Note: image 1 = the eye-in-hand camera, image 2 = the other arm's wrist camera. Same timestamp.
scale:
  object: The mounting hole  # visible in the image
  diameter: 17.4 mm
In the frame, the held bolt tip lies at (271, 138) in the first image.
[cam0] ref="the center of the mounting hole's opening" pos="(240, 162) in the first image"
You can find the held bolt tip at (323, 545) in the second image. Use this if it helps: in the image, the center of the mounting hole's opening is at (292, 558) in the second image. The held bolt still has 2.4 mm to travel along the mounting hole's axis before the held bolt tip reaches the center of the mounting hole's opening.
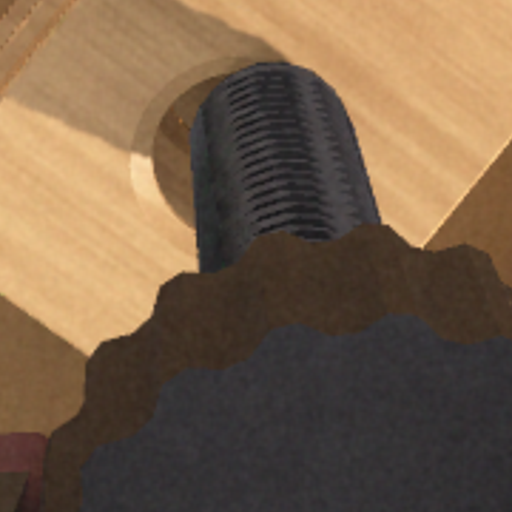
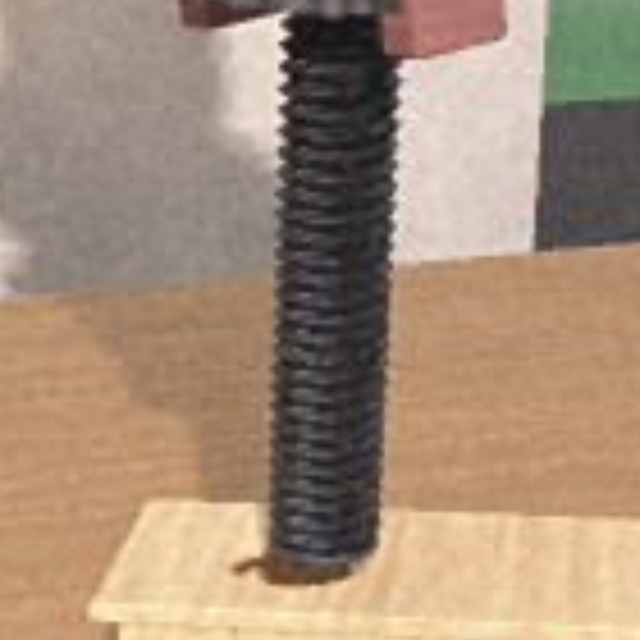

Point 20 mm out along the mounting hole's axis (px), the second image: (293, 419)
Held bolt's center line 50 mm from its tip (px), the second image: (337, 179)
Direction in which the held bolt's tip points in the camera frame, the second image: [-0.02, 0.86, 0.50]
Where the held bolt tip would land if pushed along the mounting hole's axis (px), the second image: (323, 561)
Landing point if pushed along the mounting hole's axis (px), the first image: (271, 130)
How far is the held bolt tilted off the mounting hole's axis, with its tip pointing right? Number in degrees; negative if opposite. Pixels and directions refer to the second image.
-1.4
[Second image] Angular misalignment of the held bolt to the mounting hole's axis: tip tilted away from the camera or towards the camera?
Away
